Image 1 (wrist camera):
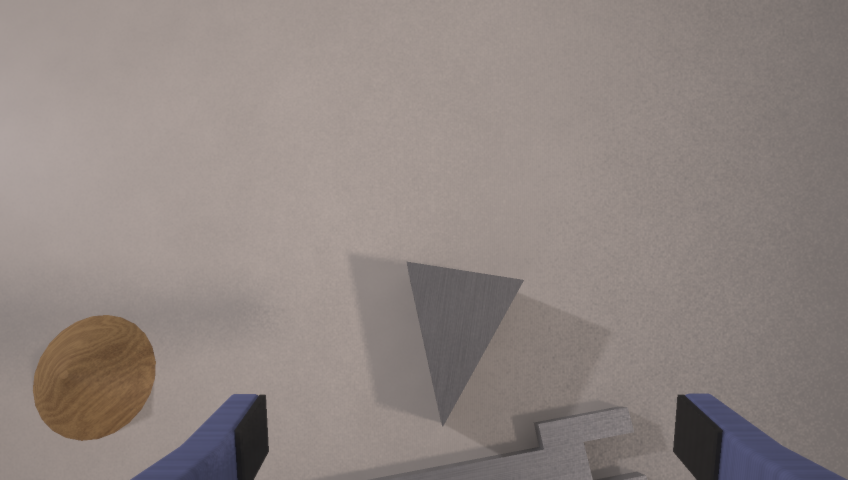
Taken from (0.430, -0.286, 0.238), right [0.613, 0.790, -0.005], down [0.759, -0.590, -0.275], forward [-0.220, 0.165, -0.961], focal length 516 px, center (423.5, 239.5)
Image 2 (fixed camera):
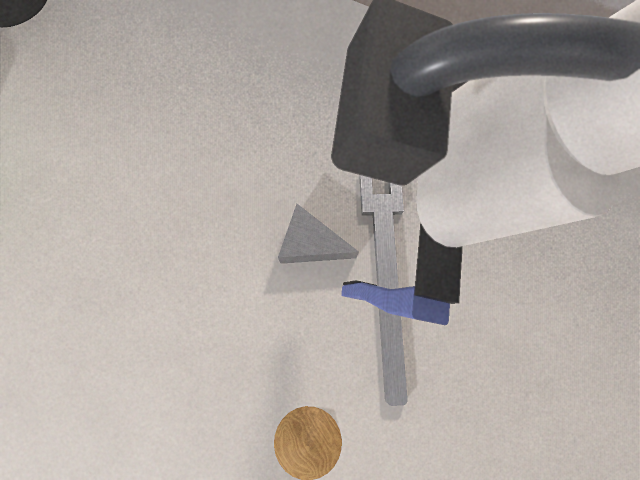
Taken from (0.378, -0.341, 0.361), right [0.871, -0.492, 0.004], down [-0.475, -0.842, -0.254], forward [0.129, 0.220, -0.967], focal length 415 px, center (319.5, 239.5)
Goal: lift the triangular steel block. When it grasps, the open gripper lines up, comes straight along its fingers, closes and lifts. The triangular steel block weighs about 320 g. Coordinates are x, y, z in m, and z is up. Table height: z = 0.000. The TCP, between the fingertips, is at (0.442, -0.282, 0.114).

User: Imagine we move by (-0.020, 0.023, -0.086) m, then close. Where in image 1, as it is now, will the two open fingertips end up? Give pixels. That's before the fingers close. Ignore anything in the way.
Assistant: (350, 330) and (579, 330)

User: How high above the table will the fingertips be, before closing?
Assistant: 0.028 m

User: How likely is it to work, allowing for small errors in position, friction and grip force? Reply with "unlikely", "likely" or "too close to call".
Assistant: unlikely

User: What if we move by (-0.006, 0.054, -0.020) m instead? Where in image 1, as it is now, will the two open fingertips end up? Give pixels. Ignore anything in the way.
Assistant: (435, 276) and (759, 276)

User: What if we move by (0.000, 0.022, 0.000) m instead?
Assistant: (347, 361) and (741, 361)

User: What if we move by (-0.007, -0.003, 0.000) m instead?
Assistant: (242, 405) and (645, 405)
